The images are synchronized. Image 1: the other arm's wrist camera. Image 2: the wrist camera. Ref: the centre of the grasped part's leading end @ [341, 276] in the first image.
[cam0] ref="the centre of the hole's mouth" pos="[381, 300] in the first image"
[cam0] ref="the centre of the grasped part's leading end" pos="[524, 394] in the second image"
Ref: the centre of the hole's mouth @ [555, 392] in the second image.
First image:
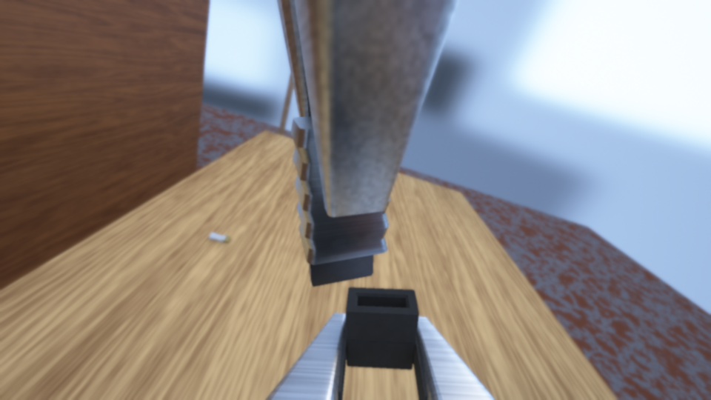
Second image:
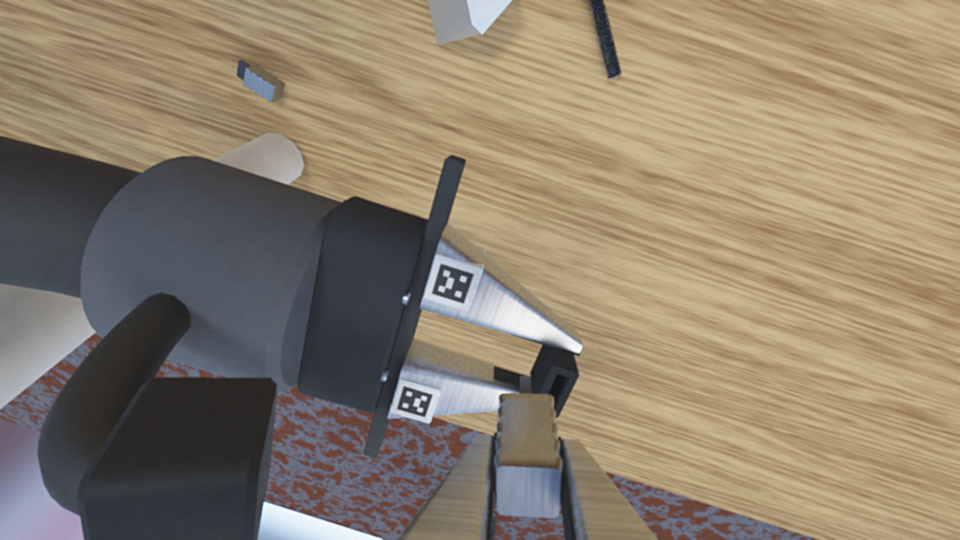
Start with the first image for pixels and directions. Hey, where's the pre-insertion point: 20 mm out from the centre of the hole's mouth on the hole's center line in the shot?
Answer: [384, 243]
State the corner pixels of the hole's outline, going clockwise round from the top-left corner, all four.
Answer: [357, 294], [405, 296], [407, 306], [357, 304]
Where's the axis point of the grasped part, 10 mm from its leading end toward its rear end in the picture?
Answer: [340, 238]
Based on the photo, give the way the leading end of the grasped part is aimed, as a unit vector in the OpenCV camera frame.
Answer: [0.00, 0.92, 0.40]
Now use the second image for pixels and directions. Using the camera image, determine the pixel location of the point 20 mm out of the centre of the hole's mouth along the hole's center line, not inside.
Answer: [561, 432]
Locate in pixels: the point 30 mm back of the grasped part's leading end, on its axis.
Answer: [527, 477]
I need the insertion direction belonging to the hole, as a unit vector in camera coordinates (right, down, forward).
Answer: [0.09, -0.34, 0.93]
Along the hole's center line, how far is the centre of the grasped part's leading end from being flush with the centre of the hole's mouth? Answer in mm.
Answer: 21 mm
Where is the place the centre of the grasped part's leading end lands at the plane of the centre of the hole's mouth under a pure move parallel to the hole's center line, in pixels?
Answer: [523, 356]
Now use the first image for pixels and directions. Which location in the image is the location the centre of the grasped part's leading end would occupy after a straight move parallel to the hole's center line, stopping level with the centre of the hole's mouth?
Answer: [342, 343]
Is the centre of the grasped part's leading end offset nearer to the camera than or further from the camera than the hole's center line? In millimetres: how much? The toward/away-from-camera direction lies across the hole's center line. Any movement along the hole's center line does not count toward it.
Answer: Nearer, 16 mm
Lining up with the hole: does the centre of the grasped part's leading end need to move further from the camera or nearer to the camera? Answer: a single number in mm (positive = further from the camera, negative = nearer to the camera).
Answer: 16
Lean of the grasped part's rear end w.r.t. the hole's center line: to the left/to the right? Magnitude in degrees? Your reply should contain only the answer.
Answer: 0.0°
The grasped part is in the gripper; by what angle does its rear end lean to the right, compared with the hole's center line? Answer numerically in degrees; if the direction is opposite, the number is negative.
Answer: 0.0
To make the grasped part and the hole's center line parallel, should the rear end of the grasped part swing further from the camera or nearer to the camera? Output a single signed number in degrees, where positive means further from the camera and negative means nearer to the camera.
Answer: 0.0
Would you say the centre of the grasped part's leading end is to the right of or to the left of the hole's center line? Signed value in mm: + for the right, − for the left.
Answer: -10
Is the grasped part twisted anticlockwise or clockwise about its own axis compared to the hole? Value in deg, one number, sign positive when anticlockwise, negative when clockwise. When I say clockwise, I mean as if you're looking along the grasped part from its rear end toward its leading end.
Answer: 19.7
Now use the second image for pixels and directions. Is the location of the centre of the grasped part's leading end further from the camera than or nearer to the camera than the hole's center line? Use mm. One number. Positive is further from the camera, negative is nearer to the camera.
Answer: -16
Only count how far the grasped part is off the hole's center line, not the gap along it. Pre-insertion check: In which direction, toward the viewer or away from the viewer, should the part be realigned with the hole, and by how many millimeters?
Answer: Away from the viewer, 16 mm
